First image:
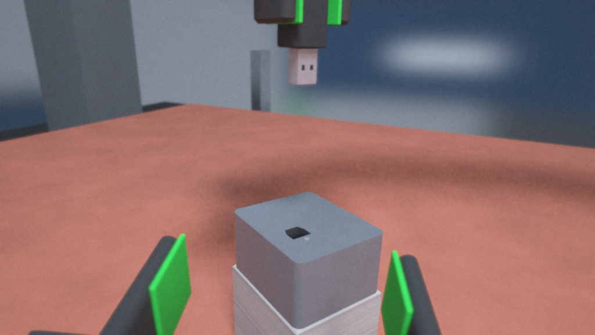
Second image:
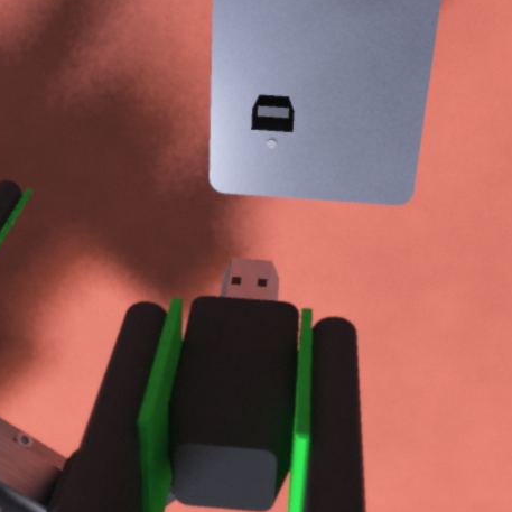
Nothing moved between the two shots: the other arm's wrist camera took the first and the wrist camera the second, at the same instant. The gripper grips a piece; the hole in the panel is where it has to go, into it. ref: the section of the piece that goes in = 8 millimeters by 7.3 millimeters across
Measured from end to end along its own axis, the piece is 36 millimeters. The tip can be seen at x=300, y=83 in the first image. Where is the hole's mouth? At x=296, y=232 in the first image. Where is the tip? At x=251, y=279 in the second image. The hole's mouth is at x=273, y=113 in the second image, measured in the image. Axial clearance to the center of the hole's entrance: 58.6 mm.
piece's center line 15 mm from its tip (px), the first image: x=301, y=38
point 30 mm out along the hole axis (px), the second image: x=263, y=183
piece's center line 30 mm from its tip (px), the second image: x=230, y=436
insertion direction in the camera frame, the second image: [0.07, -0.44, 0.89]
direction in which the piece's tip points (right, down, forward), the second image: [0.07, -0.44, 0.89]
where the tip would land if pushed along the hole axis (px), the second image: x=274, y=113
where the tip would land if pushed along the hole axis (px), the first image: x=297, y=232
